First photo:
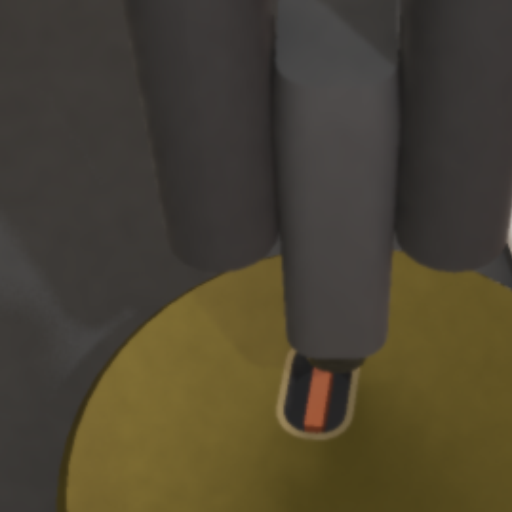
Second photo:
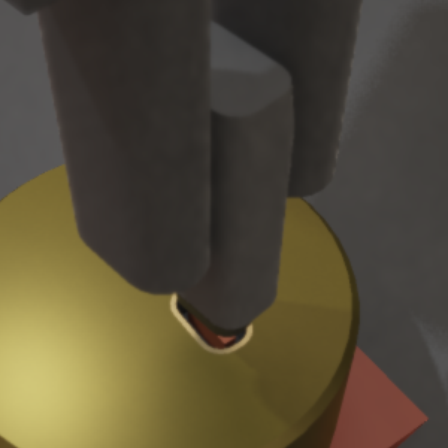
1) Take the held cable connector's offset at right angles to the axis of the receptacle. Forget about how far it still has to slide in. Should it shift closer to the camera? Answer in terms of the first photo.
Yes
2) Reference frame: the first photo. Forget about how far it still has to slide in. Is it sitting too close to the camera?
No
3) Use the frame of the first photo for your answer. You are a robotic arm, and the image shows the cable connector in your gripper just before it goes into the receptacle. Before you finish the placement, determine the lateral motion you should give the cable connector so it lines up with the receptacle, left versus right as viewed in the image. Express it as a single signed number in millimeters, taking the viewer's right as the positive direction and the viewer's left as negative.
-2.3 mm
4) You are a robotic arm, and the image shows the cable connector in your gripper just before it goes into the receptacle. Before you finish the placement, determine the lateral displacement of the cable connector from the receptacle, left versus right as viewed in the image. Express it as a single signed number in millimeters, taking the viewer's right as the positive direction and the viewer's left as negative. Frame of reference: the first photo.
+2.3 mm
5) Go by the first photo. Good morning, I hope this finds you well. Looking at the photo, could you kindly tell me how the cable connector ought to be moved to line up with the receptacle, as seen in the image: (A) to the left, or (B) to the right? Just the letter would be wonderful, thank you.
A
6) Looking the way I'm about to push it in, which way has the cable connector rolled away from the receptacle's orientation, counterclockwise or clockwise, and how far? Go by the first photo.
Counterclockwise, 7°.
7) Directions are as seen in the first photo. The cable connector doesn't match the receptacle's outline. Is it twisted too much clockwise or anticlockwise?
anticlockwise
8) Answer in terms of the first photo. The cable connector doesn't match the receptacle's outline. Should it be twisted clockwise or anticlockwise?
clockwise
